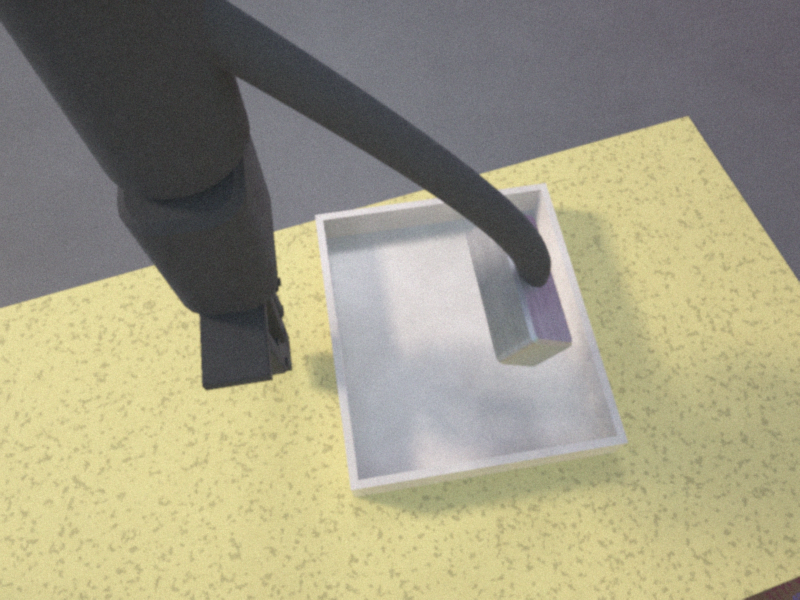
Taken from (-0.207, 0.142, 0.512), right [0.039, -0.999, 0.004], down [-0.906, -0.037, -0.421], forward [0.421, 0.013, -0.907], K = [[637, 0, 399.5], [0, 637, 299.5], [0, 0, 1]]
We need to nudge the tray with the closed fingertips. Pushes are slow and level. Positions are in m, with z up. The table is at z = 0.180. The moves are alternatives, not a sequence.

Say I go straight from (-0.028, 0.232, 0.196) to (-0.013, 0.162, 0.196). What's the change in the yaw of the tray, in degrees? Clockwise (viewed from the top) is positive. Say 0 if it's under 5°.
15

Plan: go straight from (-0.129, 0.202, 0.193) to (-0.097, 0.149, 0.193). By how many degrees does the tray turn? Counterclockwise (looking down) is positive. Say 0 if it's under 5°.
0
